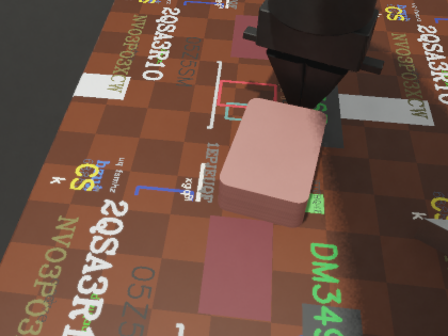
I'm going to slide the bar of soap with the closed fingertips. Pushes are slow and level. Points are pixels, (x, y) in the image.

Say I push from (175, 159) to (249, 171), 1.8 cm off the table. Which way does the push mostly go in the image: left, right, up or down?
right

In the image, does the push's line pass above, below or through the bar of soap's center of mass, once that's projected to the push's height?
Below it

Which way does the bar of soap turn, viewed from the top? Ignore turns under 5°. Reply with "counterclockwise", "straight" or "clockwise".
counterclockwise
